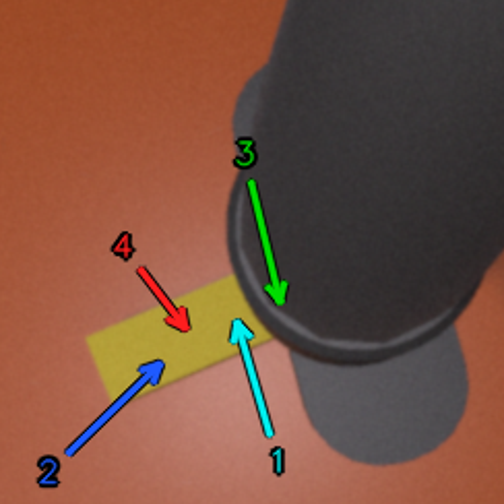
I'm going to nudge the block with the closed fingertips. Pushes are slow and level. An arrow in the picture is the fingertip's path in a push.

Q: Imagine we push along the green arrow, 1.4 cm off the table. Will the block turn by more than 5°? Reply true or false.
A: true
